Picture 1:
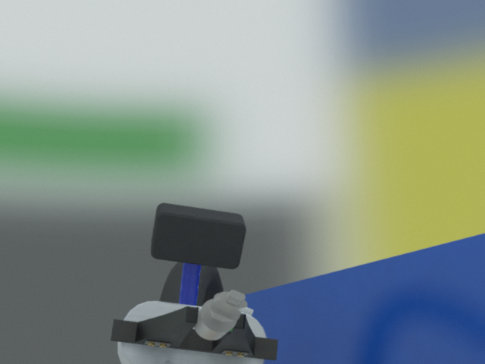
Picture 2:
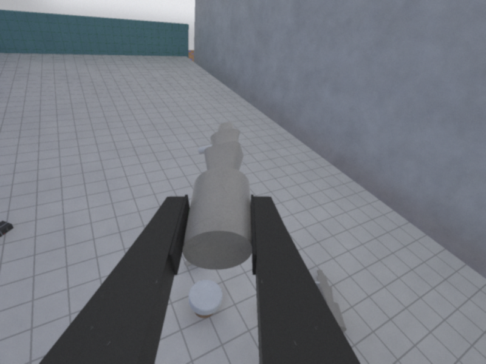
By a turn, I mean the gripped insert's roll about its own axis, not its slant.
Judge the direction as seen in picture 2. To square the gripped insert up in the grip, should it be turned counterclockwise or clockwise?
clockwise

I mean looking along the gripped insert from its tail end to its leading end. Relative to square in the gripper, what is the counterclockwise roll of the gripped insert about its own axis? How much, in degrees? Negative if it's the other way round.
15
